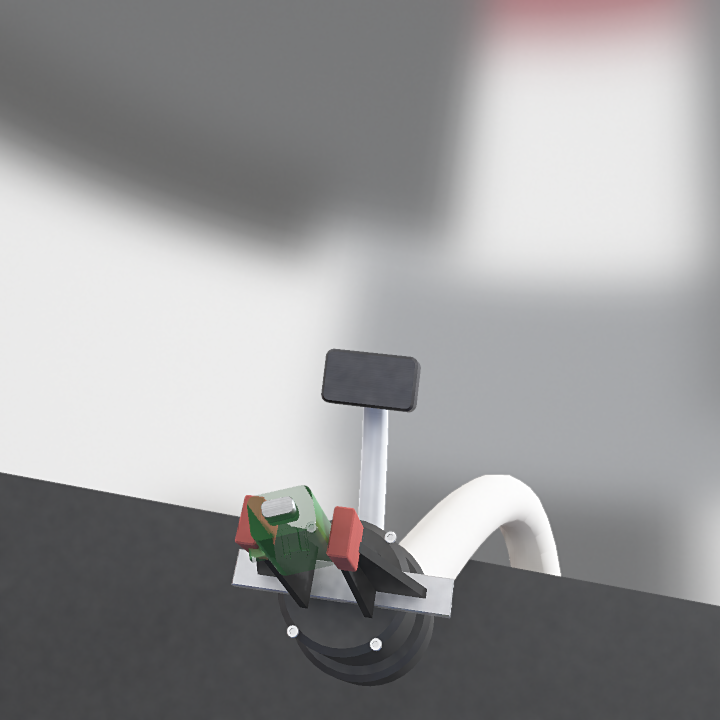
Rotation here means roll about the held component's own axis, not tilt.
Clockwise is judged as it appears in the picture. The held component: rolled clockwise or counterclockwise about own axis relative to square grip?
counterclockwise

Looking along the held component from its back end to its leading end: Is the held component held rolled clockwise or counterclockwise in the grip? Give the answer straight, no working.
clockwise

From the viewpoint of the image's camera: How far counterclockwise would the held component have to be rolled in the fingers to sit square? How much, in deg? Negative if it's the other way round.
-20
